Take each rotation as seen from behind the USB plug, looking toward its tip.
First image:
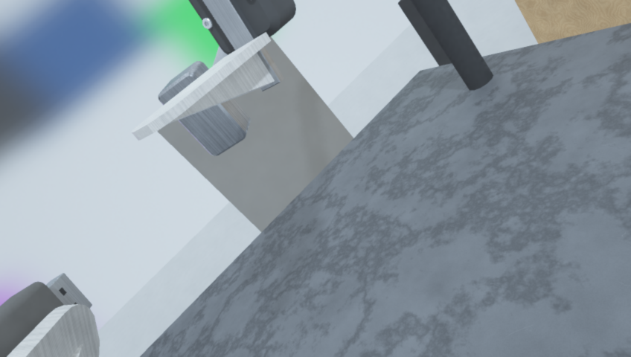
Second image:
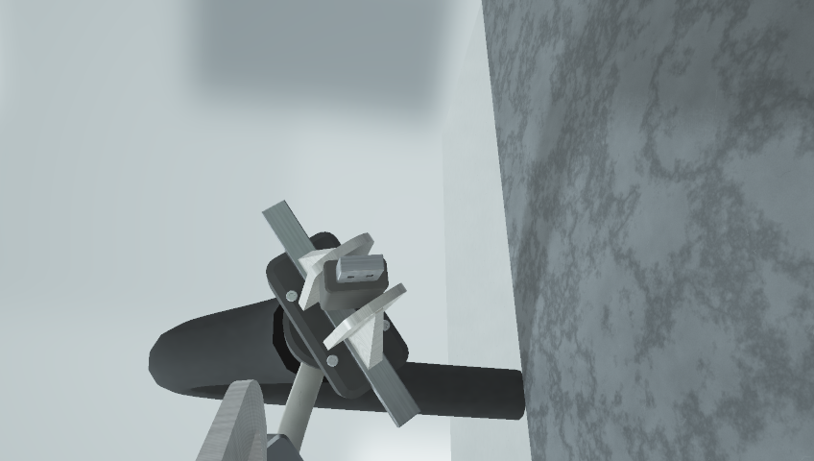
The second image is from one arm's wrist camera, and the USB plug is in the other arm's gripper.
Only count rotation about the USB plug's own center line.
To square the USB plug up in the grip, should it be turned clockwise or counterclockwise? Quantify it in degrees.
29° clockwise

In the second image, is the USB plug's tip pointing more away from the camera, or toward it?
toward

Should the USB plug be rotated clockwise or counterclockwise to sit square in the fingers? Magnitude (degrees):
29° clockwise
